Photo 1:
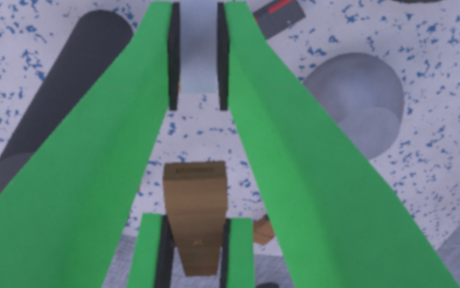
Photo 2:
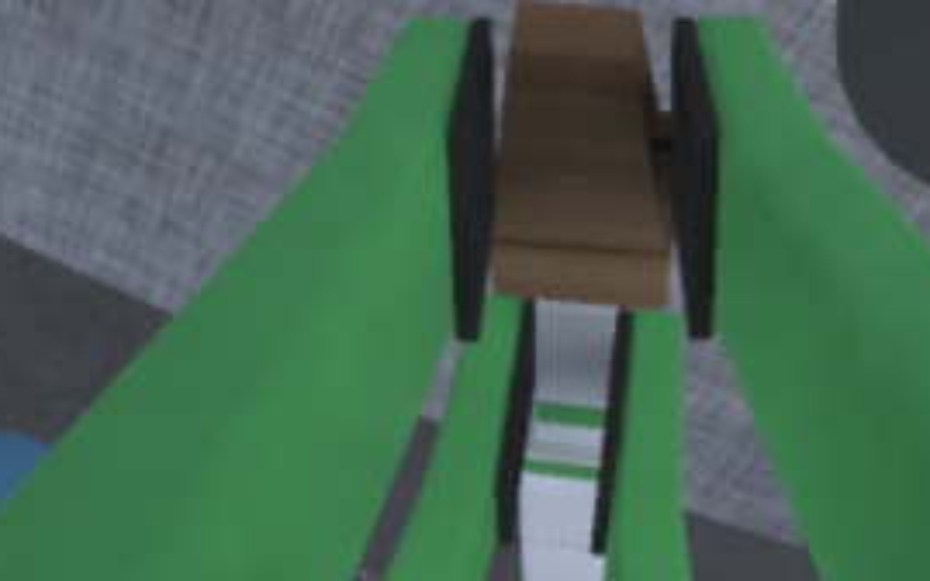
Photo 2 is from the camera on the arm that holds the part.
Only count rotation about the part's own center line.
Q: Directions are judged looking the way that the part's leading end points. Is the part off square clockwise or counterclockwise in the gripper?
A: clockwise

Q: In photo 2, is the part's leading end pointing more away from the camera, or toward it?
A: away

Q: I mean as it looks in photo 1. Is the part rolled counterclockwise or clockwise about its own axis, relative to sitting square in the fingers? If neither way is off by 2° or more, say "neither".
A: counterclockwise

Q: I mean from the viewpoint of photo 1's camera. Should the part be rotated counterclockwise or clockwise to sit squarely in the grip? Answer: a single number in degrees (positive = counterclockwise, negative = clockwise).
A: -7

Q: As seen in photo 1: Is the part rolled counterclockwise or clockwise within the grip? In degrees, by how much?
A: counterclockwise, 7°
